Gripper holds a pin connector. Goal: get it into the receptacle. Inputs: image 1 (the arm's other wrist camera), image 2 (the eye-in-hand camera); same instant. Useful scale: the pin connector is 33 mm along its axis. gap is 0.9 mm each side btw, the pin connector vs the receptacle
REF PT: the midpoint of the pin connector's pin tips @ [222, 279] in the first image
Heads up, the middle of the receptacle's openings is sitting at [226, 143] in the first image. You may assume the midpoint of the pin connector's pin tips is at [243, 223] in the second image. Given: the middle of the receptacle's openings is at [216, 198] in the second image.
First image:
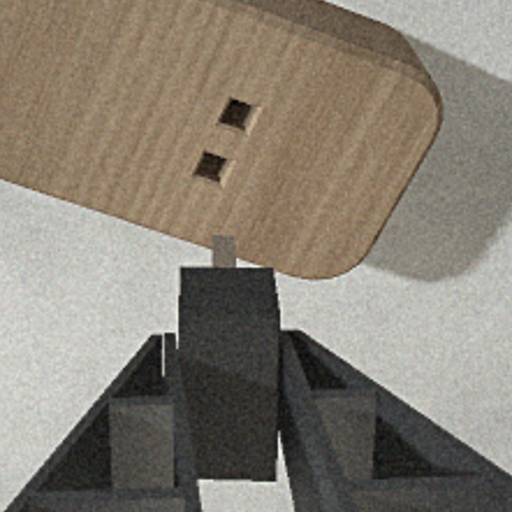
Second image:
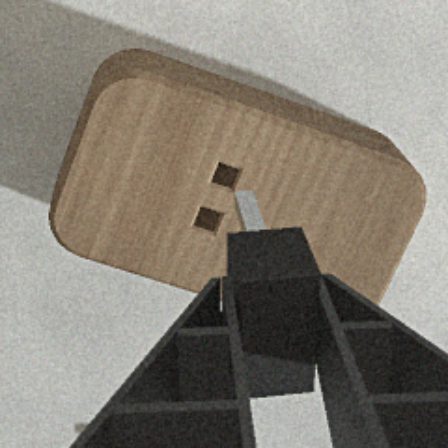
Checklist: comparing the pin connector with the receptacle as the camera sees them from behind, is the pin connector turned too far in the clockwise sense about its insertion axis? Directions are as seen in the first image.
No
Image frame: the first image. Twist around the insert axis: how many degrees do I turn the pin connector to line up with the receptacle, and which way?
23°, clockwise
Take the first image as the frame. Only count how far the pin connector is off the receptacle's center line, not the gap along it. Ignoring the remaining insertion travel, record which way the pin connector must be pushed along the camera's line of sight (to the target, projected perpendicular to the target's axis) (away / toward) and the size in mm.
Toward, 7.7 mm
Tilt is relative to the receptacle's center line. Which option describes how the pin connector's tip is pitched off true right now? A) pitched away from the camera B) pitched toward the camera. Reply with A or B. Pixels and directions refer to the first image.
A
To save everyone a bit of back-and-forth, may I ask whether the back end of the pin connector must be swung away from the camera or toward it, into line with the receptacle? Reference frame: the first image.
Away
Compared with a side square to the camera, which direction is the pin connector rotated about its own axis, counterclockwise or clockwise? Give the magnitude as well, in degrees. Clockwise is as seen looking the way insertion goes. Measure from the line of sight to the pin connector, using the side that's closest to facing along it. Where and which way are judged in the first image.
3° clockwise
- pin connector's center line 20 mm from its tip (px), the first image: [226, 347]
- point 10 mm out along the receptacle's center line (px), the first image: [230, 170]
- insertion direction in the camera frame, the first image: [0.01, -0.41, 0.91]
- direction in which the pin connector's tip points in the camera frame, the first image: [0.07, -0.27, 0.96]
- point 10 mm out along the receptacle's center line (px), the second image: [220, 217]
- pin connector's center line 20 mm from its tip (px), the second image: [263, 289]
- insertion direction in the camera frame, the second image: [-0.05, -0.25, 0.97]
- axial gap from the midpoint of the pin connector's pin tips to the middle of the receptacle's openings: 30.4 mm
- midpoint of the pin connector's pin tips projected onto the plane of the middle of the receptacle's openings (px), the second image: [227, 166]
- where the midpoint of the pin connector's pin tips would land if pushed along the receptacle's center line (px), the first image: [209, 181]
